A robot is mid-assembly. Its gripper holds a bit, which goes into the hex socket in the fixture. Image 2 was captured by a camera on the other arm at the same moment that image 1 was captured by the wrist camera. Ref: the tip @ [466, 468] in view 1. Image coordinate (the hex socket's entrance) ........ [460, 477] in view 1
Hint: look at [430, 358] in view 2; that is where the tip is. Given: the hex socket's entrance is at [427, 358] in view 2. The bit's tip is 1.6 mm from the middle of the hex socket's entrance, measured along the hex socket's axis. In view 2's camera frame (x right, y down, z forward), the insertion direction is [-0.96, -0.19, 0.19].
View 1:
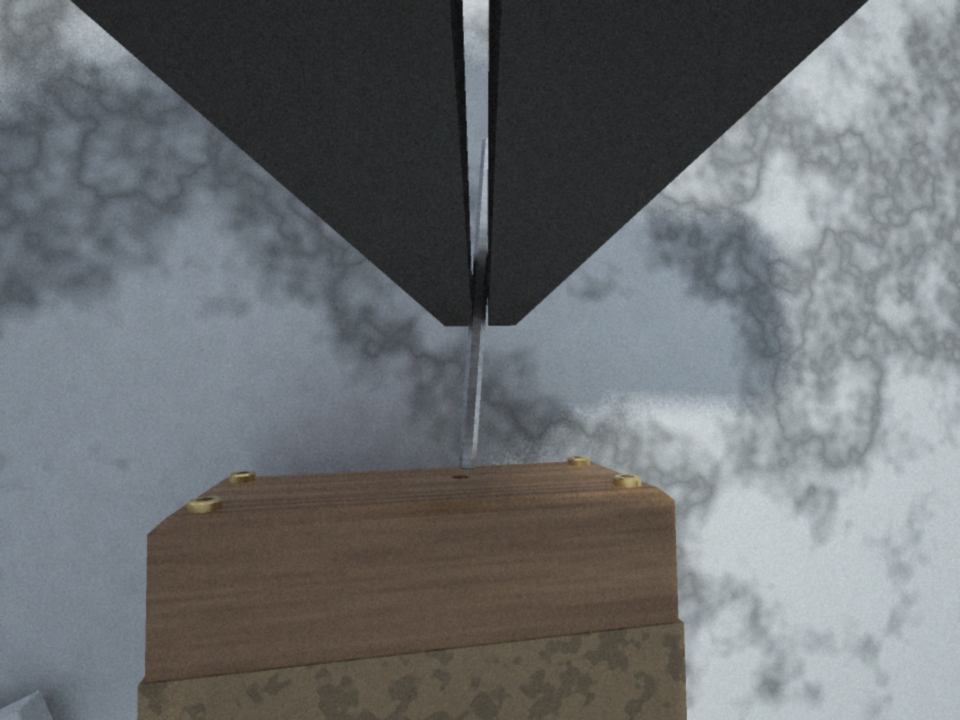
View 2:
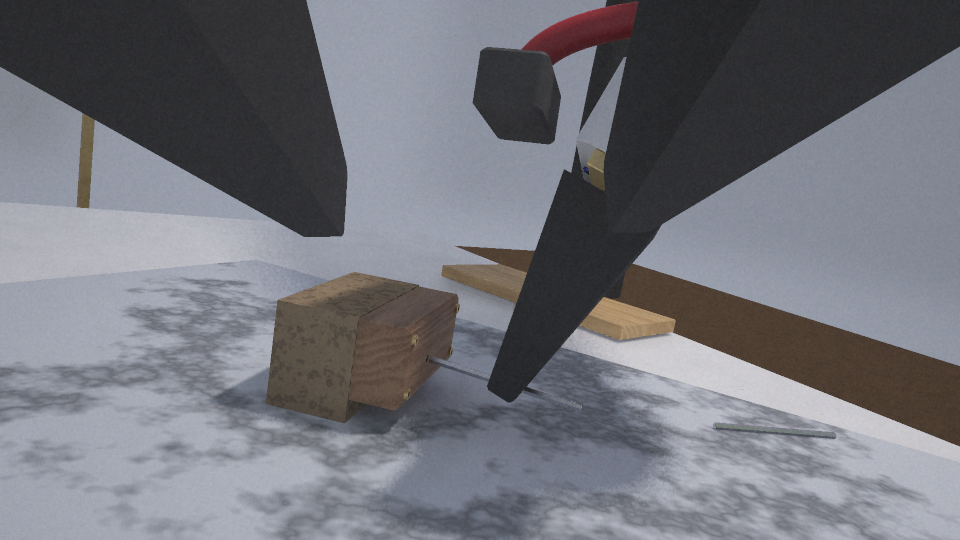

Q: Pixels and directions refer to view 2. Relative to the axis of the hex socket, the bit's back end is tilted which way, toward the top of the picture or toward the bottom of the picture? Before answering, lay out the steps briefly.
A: Tip at [430, 358]
50 mm back along its center line: [543, 396]
If it were straight, that would be at [546, 384]
The difference has a component of 11.6 px toward the bottom of the picture
At about 2.49 px/mm, that's 11.6 / 2.49 = 4.7 mm
Its back end leans asin(4.7 / 50) = 5° that way, so its tip points toward the top of the picture
Answer: down
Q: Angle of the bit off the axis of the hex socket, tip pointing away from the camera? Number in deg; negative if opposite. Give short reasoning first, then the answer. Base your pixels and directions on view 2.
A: If it were straight, the bit would be seen about 77° from end-on
It's seen about 73° from end-on
Its back end leans 77 - 73 = 4° nearer to the camera, so its tip points further from the camera
Answer: +4
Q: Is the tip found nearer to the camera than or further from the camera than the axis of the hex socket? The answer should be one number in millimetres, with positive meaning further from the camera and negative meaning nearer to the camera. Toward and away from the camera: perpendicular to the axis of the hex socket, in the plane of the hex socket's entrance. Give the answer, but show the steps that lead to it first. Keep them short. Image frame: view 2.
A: View 2: tip at [430, 358], hex socket at [427, 358]
View 1: tip at [466, 468], hex socket at [460, 477]
Let g be the gap along the axis, d the offset away from view 2's camera, and s the offset downward in view 2
s ≈ 0.0 mm
In view 2 it looks 1.2 mm out along the axis: 0.97 g + 0.23 d = 1.2
In view 1 it looks 1.3 mm across the axis (right is positive): -0.99 d + 0.16 s = 1.3
Solving: g = 1.5 mm, d = -1.3 mm
Answer: -1.3
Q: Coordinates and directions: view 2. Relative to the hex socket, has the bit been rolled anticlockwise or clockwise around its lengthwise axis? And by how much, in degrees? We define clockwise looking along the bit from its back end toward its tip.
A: Hard to tell from this view: probably between 26° clockwise and 5° anticlockwise. A closer look or another angle would help.
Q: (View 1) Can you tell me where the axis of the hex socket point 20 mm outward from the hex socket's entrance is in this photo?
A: [458, 370]
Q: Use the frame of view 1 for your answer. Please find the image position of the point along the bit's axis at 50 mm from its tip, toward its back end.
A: [484, 215]
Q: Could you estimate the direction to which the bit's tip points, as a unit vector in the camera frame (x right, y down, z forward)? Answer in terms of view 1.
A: [-0.07, 0.99, -0.13]
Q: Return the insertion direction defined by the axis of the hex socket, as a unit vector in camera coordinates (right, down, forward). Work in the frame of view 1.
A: [0.01, 1.00, -0.05]
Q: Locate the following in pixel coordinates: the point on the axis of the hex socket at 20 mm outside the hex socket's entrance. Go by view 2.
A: [472, 368]
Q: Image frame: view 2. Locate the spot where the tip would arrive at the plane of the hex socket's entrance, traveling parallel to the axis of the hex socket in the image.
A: [426, 358]
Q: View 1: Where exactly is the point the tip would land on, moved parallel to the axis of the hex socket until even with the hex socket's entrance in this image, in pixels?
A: [466, 477]
